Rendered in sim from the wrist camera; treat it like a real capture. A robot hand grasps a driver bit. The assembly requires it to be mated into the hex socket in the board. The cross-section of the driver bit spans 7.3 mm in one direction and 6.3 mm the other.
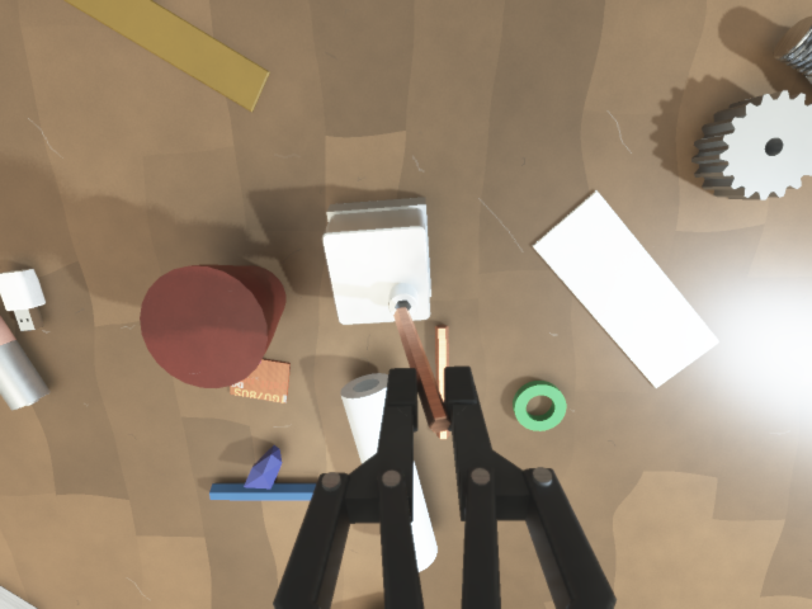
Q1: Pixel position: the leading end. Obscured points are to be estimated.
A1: (401, 313)

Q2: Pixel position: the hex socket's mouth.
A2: (403, 306)

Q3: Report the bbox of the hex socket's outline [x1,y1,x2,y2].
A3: [394, 300, 411, 313]

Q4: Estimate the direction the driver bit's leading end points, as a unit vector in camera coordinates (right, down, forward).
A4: [-0.19, -0.50, 0.84]

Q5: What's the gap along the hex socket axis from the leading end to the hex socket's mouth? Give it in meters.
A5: 0.0051 m

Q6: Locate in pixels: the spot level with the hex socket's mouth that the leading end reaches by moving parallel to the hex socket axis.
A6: (401, 307)

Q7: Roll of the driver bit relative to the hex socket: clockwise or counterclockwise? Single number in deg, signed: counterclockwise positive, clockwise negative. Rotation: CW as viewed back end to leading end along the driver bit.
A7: -2

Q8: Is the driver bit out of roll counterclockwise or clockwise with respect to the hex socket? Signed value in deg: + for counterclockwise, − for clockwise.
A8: -2

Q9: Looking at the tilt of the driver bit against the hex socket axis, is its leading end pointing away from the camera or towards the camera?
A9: away

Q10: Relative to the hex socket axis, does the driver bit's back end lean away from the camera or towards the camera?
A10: towards

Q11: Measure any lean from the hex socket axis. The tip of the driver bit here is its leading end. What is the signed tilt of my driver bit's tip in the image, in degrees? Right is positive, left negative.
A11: -12°
